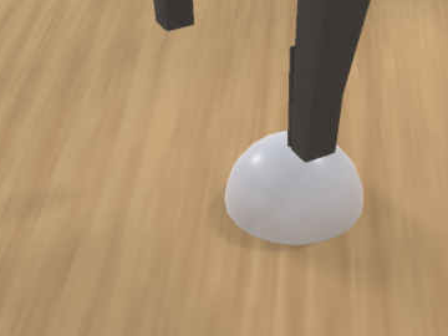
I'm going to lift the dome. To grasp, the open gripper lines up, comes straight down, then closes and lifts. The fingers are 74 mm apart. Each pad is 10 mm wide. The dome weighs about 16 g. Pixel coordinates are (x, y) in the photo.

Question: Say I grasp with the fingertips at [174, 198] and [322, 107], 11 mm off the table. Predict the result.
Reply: It slips out as the fingers close.
